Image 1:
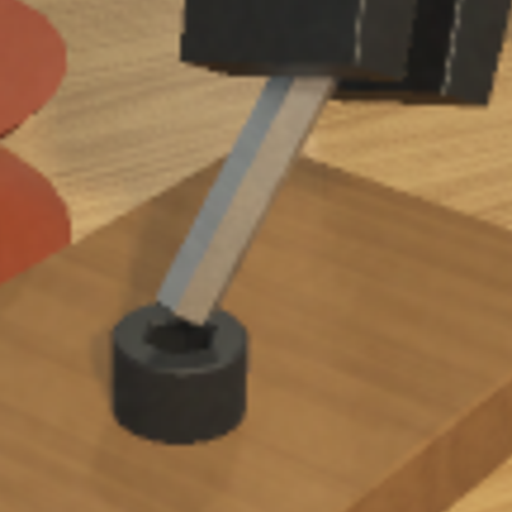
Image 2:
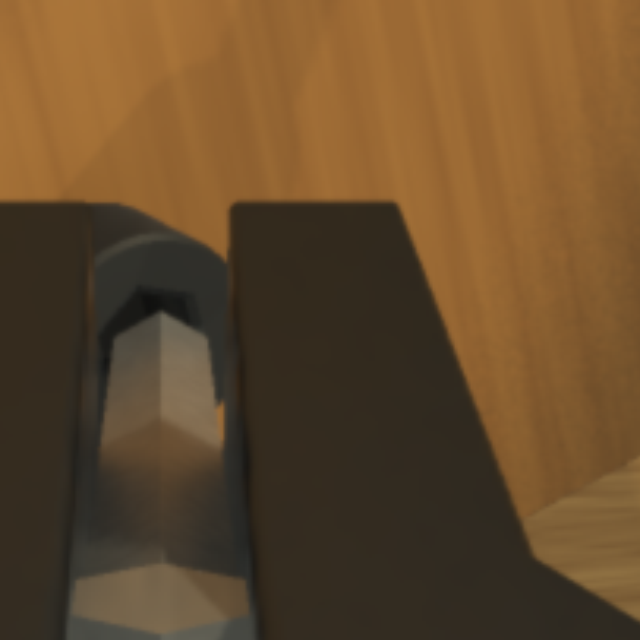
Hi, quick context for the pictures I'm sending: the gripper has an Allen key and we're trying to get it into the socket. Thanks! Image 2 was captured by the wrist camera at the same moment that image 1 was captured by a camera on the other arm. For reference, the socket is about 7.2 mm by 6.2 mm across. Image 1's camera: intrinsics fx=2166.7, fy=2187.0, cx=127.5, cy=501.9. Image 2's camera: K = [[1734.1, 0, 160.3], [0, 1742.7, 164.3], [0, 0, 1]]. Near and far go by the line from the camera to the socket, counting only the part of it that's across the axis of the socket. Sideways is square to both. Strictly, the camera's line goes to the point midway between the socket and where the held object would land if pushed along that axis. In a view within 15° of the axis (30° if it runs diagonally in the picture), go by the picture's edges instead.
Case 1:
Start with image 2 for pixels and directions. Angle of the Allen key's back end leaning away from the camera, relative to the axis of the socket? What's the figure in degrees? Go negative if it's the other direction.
-26
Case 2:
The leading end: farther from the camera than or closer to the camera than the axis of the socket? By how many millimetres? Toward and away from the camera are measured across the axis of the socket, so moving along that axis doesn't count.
0 mm
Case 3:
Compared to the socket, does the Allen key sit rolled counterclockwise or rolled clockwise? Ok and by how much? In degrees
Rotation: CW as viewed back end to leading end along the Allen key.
clockwise, 16 degrees
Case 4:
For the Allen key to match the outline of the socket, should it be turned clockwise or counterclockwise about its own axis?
counterclockwise
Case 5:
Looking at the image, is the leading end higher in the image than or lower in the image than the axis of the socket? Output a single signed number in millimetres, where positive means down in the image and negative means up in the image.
1
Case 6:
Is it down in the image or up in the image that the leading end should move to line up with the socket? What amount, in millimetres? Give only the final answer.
up, 1 mm
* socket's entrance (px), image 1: (179, 334)
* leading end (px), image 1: (182, 311)
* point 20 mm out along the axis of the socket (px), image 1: (182, 155)
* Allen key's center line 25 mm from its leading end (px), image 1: (296, 93)
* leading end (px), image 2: (160, 362)
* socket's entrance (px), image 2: (152, 345)
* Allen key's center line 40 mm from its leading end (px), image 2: (160, 592)
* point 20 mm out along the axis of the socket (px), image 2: (323, 458)
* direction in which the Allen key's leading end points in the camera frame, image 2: [0.00, -0.10, 0.99]
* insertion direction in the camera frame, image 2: [-0.45, -0.20, 0.87]
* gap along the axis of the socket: 2 mm
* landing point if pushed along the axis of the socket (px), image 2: (144, 351)
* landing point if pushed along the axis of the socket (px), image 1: (182, 331)
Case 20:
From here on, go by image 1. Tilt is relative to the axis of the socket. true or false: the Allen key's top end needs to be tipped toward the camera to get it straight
true
